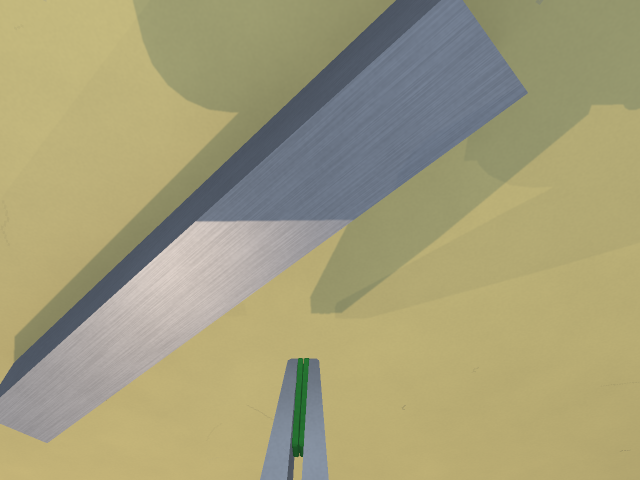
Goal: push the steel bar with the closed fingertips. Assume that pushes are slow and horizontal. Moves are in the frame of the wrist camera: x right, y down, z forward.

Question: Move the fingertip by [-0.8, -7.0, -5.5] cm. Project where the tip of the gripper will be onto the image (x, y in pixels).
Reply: [248, 33]

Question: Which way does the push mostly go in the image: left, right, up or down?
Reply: up

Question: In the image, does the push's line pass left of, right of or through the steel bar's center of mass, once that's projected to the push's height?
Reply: Right of it

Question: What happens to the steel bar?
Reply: It slides, and turns counterclockwise by about 25° (seen from above).
